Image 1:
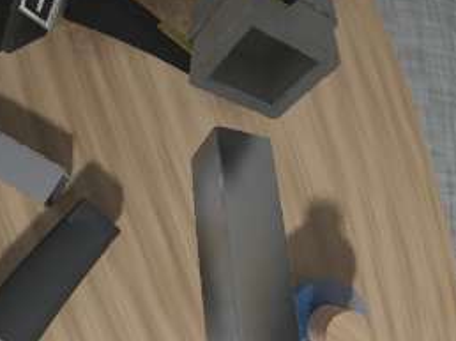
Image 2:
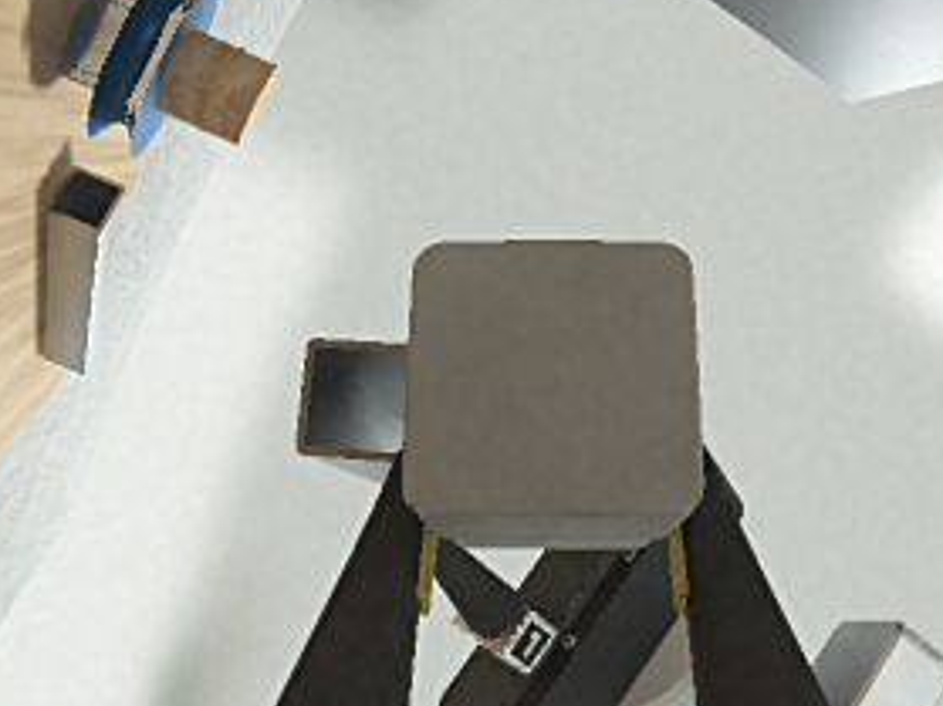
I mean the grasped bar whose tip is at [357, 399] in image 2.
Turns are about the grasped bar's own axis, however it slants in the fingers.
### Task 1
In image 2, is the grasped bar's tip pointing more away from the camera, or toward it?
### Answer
toward
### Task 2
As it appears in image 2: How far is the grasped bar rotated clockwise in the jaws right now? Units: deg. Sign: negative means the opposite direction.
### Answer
-31
